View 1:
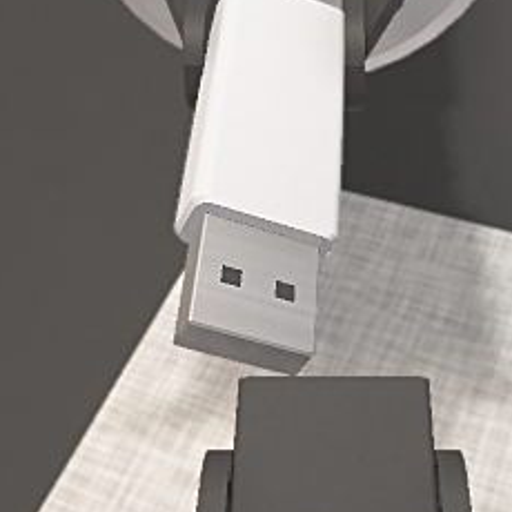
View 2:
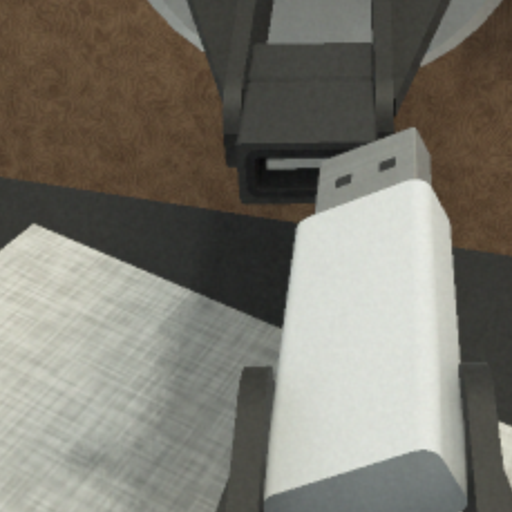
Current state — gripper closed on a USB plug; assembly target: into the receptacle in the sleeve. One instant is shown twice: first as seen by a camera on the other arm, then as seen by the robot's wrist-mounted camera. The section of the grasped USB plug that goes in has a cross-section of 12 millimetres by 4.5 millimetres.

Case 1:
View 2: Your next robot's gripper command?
Tilt the USB plug's tail end 2.1 degrees to the right and 2.4 degrees further from the camera, pivoting on its tip. Roll it 24.6 degrees clockwise, as seen from its tail end. Shift the USB plug 7.9 mm to the left and 4.5 mm further from the camera. Then slide it straight in.

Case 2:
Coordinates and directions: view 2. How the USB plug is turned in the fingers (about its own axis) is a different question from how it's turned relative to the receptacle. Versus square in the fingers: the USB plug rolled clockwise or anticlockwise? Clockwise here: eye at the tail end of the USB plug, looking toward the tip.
anticlockwise
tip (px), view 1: [243, 351]
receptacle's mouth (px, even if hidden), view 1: [333, 404]
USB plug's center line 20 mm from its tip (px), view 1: [262, 176]
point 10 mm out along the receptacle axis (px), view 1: [333, 310]
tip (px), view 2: [375, 158]
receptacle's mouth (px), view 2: [307, 173]
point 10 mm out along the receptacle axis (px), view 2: [303, 230]
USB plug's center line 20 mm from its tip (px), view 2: [371, 276]
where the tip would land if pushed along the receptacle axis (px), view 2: [374, 144]
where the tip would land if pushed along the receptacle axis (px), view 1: [241, 378]
